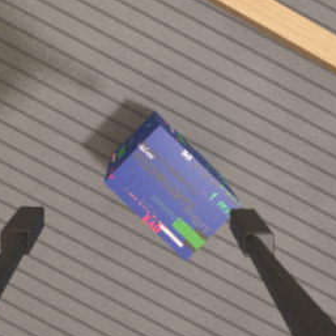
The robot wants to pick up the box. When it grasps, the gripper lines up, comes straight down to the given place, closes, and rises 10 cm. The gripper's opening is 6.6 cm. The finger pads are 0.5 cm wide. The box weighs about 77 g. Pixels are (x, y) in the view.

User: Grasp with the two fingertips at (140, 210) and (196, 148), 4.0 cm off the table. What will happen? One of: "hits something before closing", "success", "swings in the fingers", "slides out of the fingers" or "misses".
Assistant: success
